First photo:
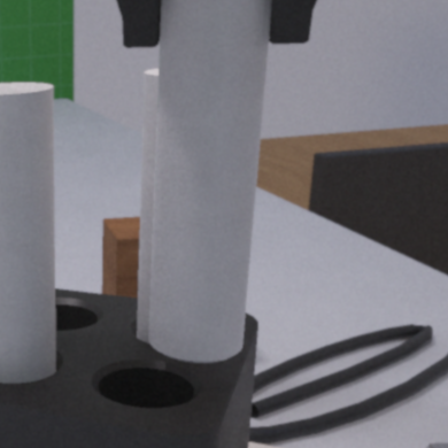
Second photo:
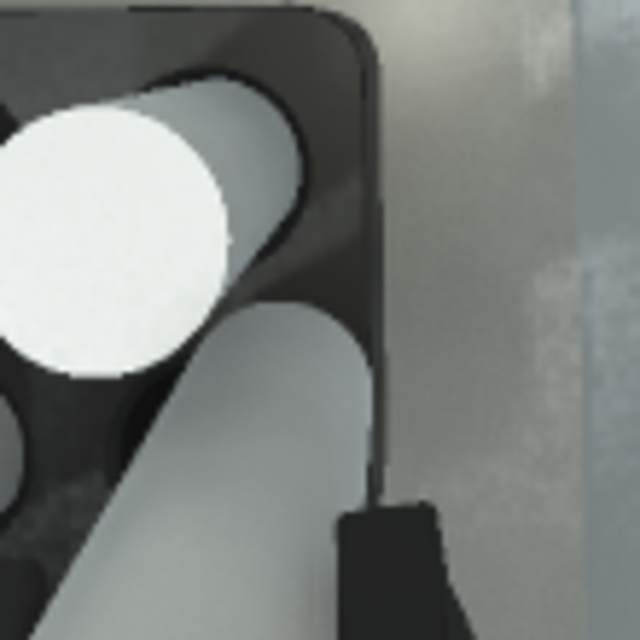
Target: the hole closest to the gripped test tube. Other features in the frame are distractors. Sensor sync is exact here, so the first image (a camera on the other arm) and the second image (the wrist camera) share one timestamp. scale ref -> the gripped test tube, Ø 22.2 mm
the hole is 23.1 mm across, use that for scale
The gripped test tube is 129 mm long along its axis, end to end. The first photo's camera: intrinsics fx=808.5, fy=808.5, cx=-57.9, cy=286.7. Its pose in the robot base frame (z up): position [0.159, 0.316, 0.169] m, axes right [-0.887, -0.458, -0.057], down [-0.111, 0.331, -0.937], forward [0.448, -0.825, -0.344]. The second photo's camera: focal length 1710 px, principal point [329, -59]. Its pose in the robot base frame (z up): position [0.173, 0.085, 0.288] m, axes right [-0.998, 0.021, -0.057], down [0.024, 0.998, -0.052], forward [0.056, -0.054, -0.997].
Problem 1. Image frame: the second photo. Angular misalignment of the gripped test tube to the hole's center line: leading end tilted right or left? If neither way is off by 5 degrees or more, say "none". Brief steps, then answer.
Leading end at [279, 393]
50 mm back along its center line: [237, 528]
If it were straight, that would be at [231, 511]
The difference has a component of 6.1 px right
At about 11.14 px/mm, that's 6.1 / 11.14 = 0.5 mm
Its rear end leans asin(0.5 / 50) = 1° that way, so its leading end points left
Answer: none

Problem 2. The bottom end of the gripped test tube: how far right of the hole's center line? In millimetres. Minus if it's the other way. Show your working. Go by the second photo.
Leading end at [279, 393], hole at [209, 458]
Gap along the axis ≈ 7.7 mm
Pushed straight in, it lands at [285, 380]
Its miss has a component of 75.2 px right
Scale that way ≈ 8.09 px/mm
Offset = 75.2 / 8.09 = 9.3 mm
Answer: 9.3

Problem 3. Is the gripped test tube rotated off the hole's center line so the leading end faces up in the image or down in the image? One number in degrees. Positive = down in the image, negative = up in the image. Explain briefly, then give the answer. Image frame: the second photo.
Leading end at [279, 393]
50 mm back along its center line: [237, 528]
If it were straight, that would be at [231, 511]
The difference has a component of 16.4 px down in the image
At about 11.37 px/mm, that's 16.4 / 11.37 = 1.4 mm
Its rear end leans asin(1.4 / 50) = 2° that way, so its leading end points up in the image
Answer: -2

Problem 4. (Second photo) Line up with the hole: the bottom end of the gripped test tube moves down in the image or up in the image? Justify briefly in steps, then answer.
Leading end at [279, 393], hole at [209, 458]
Gap along the axis ≈ 7.7 mm
Pushed straight in, it lands at [285, 380]
Its miss has a component of 79.2 px up in the image
Scale that way ≈ 8.23 px/mm
Offset = 79.2 / 8.23 = 9.6 mm
Answer: down
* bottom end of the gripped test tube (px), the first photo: [194, 344]
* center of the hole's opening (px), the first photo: [145, 382]
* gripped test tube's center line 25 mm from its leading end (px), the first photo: [200, 248]
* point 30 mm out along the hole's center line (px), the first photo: [149, 267]
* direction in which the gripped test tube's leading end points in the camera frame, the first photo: [0.06, 0.93, 0.37]
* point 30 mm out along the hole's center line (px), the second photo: [173, 529]
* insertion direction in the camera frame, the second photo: [0.06, 0.05, 1.00]
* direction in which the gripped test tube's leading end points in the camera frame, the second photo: [0.05, 0.02, 1.00]
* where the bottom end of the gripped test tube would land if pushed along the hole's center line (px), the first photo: [193, 372]

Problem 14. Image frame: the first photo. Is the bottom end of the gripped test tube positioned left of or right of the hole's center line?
right

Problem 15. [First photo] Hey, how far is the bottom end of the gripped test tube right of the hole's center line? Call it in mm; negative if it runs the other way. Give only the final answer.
11.2
